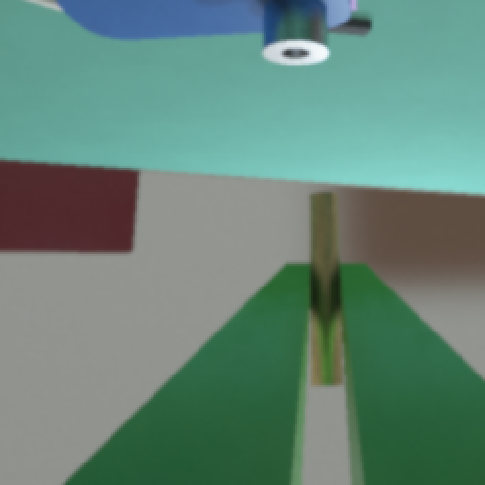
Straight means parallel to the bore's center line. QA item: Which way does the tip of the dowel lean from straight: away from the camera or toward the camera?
The tip leans 4° away from the camera.

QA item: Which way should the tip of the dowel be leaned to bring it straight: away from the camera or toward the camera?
The tip should be leaned 4° toward the camera.

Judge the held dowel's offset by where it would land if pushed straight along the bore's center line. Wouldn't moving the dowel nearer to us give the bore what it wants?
No

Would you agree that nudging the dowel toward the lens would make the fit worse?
Yes

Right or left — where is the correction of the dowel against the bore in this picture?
Left

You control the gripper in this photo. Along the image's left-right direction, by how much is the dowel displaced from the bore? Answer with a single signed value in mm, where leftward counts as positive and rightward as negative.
-7 mm
